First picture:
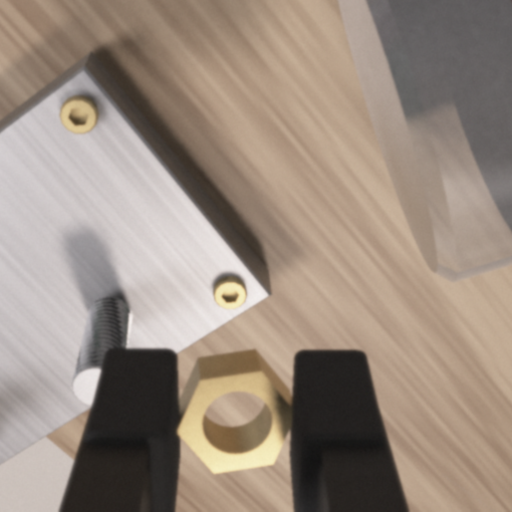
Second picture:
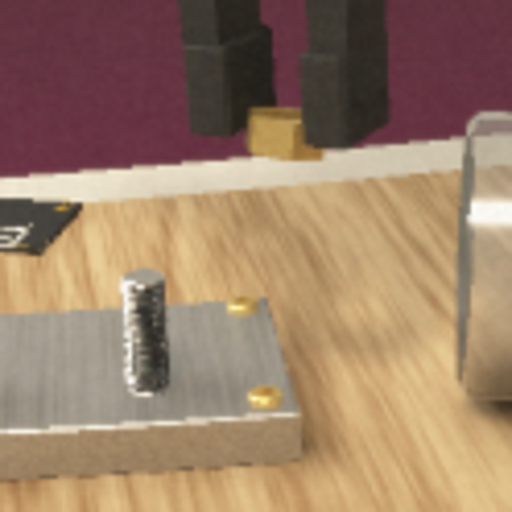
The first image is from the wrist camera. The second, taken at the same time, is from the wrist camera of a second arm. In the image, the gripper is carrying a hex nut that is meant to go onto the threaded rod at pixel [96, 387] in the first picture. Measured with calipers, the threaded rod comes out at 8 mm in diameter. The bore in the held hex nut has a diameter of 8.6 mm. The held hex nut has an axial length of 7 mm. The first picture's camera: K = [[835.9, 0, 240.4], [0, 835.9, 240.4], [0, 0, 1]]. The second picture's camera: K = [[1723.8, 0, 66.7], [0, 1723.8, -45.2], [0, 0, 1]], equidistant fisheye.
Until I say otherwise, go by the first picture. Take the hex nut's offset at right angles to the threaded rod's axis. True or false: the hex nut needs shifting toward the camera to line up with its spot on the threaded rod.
False
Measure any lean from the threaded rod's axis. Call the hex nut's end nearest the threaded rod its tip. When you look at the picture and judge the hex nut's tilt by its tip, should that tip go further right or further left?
The tip should go further right.
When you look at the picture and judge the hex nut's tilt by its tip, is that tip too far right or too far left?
The tip is too far left.
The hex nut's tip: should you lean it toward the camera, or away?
toward
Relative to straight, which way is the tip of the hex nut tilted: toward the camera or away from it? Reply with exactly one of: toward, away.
away
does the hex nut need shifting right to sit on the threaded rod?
no
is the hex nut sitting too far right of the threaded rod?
yes
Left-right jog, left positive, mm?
19.5 mm
